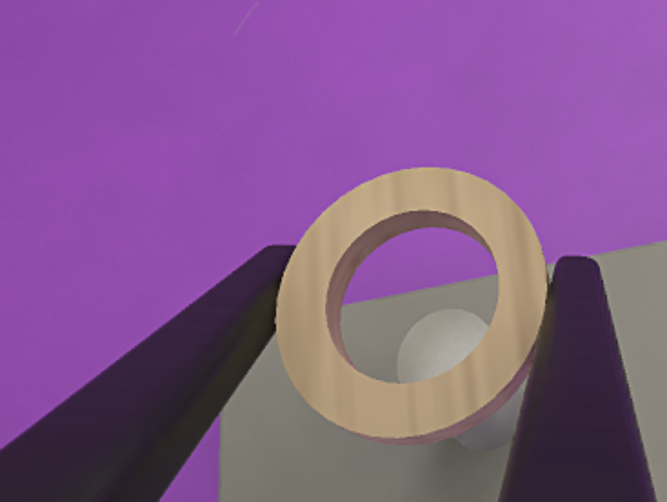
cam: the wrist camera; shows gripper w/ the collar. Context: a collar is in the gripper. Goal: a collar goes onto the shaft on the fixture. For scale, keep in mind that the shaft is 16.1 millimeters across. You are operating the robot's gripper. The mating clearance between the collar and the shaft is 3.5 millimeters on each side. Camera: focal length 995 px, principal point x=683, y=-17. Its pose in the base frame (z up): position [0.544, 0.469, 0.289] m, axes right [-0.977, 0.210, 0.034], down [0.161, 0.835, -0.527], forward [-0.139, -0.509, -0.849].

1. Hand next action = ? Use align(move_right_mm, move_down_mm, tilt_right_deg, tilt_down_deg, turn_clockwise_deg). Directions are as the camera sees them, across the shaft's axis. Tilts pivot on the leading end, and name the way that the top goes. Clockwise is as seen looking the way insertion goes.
align(-0.8, 1.9, 0, 0, 0)

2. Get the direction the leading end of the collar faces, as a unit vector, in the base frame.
[0.00, 0.00, -1.00]

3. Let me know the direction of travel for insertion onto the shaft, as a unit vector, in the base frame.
[0.00, 0.00, -1.00]

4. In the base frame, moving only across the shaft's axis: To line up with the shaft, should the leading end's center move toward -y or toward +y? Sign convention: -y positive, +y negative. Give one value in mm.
-1.7
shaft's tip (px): x=446, y=359
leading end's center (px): x=423, y=307
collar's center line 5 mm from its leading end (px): x=416, y=298
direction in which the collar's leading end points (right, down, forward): [-0.03, 0.53, 0.85]
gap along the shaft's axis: 26.2 mm
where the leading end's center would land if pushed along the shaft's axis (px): x=453, y=347
